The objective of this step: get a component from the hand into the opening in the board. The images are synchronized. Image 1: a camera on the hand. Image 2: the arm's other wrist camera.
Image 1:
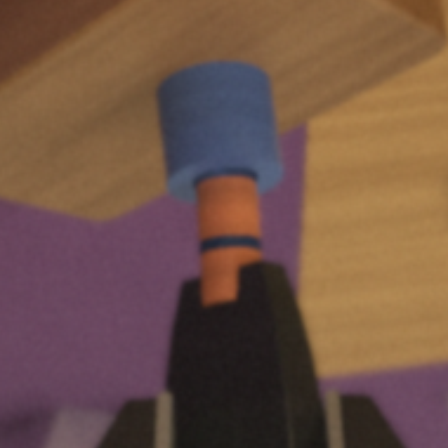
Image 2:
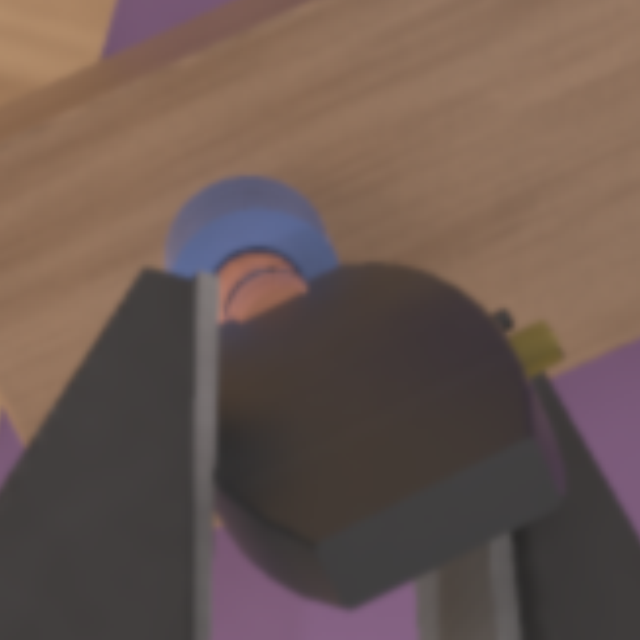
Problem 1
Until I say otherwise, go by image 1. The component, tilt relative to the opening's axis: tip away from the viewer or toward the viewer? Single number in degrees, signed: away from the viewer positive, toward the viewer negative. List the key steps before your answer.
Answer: If it were straight, the component would be seen about 67° from end-on
It's seen about 73° from end-on
Its back end leans 73 - 67 = 6° away from the viewer, so its tip points toward the viewer
So: -6
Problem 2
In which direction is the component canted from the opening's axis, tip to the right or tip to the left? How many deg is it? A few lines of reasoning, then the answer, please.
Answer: Tip at (226, 185)
20 mm back along its center line: (239, 400)
If it were straight, that would be at (253, 395)
The difference has a component of 14.8 px to the left
At about 11.23 px/mm, that's 14.8 / 11.23 = 1.3 mm
Its back end leans asin(1.3 / 20) = 4° that way, so its tip points to the right
So: 4 degrees right
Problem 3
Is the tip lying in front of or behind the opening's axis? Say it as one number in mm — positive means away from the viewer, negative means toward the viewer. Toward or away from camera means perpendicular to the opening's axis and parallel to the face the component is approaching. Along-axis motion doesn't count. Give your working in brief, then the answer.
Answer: Image 1: tip at (226, 185), opening at (225, 181)
Image 2: tip at (256, 297), opening at (256, 294)
Let g be the gap along the axis, d the offset away from image 1's camera, and s the offset to the right in image 1
s ≈ 0.0 mm
In image 1 it looks 0.4 mm out along the axis: 0.92 g + 0.39 d = 0.4
In image 2 it looks 0.2 mm out along the axis: 0.28 g - 0.84 d - 0.47 s = 0.2
Solving: g = 0.5 mm, d = -0.1 mm
So: -0.1
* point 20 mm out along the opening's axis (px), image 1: (253, 390)
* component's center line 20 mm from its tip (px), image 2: (317, 372)
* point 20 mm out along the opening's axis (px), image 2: (282, 397)
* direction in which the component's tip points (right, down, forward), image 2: [-0.17, -0.19, 0.97]
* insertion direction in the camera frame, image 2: [-0.08, -0.27, 0.96]
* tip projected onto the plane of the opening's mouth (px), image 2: (256, 295)
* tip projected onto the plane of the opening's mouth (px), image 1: (225, 180)
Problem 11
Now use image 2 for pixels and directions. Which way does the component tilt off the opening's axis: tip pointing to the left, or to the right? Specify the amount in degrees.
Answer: 6 degrees left
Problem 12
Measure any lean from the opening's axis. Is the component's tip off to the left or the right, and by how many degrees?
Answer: The left, 6°
